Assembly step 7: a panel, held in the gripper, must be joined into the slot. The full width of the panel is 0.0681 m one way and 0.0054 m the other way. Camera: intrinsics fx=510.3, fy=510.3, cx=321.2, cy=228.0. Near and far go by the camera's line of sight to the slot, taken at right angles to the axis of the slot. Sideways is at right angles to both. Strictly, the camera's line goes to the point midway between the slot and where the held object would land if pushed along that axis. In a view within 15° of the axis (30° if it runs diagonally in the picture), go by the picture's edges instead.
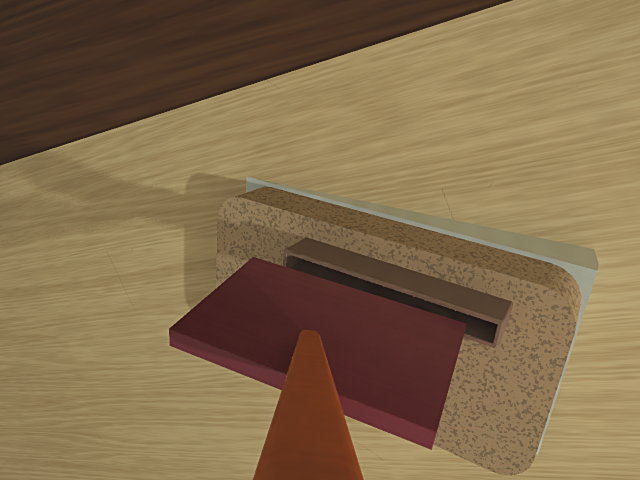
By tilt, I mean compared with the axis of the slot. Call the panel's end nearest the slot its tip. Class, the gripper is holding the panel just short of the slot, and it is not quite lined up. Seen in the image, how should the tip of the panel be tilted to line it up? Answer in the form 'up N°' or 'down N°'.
down 9°
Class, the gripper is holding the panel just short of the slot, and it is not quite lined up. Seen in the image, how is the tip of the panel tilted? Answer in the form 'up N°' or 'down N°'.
up 9°
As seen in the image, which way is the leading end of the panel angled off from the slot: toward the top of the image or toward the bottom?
top
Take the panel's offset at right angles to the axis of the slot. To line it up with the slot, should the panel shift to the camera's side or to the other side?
the camera's side
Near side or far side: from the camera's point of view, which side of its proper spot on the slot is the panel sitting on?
Far side
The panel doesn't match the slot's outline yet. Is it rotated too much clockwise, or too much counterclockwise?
It's rotated too much clockwise.
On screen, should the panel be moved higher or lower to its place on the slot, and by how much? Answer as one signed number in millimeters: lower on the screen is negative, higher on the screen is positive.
-5.6 mm
